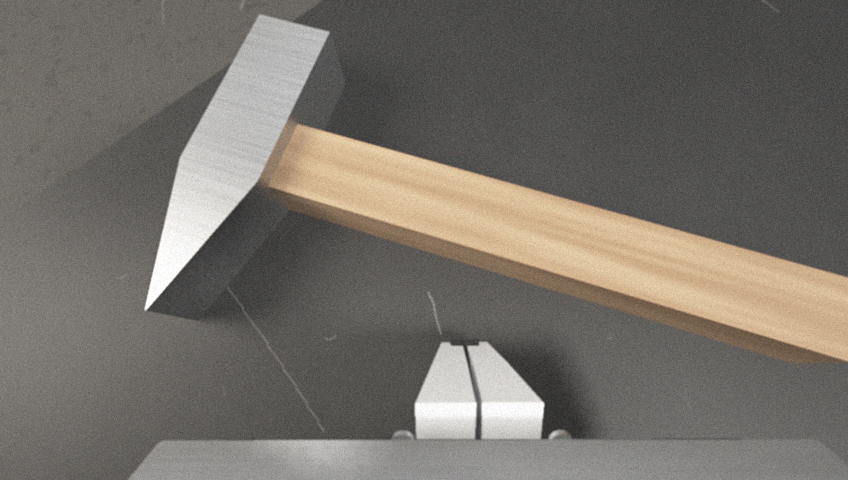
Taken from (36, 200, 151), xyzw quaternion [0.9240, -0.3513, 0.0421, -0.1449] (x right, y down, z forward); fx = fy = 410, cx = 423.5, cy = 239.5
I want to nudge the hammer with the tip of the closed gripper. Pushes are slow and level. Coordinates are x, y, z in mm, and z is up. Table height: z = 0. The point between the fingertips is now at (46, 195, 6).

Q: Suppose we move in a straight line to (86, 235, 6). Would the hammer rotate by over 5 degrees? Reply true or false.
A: true
